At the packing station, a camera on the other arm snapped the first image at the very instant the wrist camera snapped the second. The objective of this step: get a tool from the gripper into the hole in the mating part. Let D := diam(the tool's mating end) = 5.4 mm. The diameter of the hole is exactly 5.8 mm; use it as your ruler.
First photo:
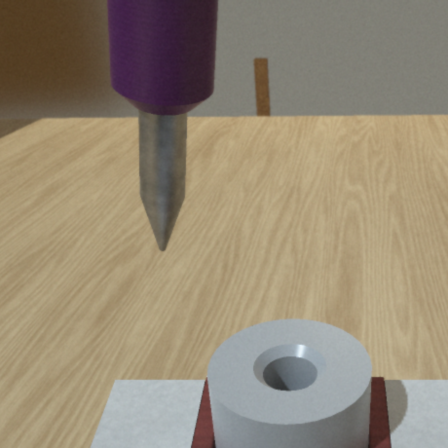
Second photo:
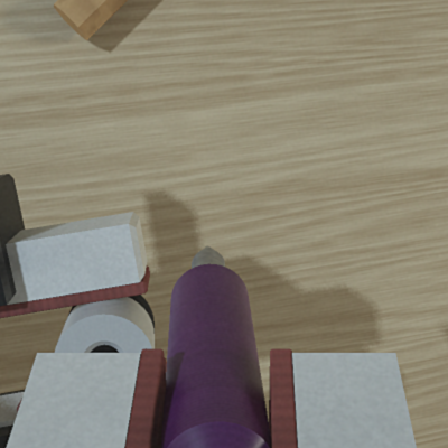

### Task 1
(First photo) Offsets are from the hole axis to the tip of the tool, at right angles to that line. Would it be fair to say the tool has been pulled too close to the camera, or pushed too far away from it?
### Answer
pushed
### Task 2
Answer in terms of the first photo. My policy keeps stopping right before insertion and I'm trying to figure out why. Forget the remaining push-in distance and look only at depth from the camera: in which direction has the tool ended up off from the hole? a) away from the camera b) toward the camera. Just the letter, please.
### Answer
a
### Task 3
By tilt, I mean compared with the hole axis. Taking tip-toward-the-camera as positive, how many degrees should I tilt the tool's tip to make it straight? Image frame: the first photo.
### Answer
6 degrees
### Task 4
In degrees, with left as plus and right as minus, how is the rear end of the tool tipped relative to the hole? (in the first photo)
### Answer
-7°
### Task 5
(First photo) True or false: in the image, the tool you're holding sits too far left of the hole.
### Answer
True
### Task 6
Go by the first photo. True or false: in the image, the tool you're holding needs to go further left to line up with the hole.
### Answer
False
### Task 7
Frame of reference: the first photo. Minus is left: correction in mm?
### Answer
13.2 mm
